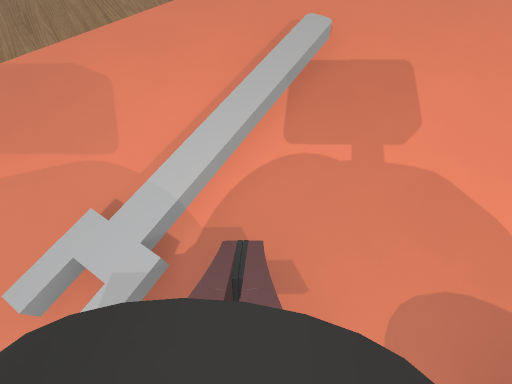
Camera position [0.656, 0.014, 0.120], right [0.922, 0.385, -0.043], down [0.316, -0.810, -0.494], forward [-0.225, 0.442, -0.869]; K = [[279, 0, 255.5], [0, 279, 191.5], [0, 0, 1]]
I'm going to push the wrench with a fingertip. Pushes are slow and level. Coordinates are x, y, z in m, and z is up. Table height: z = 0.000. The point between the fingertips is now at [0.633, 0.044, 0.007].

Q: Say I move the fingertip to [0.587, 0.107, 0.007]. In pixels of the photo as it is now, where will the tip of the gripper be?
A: [214, 118]

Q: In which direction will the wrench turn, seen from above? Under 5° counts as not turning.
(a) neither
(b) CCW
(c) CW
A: a
